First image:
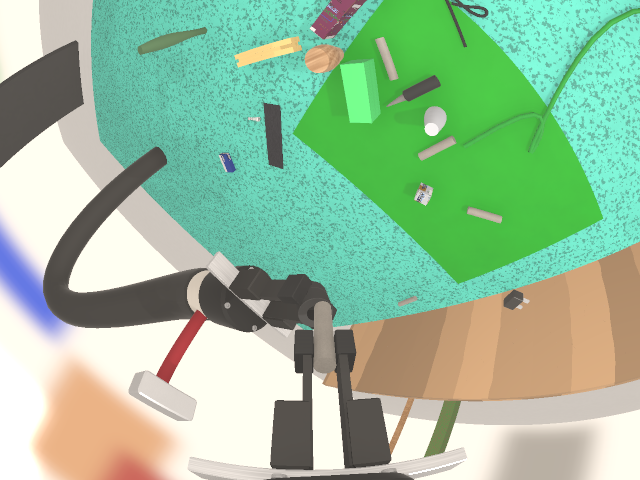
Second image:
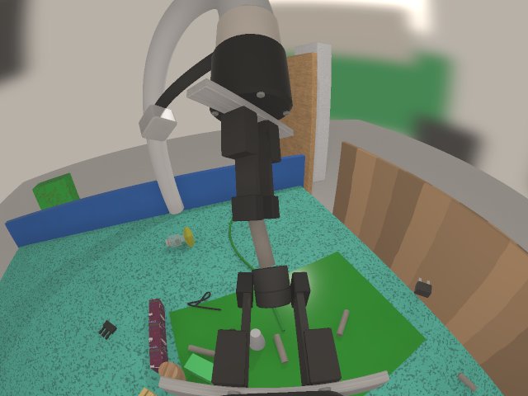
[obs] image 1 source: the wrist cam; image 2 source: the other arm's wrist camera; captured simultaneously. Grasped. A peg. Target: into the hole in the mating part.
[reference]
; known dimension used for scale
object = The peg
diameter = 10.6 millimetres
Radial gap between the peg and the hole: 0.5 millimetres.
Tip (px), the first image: (322, 308)
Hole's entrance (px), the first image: (315, 313)
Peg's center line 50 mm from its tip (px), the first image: (324, 363)
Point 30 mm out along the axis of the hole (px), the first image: (324, 343)
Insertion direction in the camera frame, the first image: [-0.17, -0.32, 0.93]
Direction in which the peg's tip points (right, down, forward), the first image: [-0.01, -0.29, 0.96]
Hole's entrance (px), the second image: (269, 267)
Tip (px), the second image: (267, 266)
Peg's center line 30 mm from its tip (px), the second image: (256, 222)
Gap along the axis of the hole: 0.10 cm
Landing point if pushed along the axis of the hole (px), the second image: (267, 267)
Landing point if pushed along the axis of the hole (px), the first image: (322, 307)

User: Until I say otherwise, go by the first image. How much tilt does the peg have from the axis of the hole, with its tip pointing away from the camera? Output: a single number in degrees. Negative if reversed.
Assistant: 4

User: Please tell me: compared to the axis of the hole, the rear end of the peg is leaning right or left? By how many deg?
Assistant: Left, 9°

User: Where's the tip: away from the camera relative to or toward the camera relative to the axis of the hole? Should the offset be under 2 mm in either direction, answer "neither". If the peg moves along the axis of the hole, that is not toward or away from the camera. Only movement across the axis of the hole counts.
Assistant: Toward

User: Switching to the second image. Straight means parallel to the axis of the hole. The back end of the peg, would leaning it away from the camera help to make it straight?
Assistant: Yes

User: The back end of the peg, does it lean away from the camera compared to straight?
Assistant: No
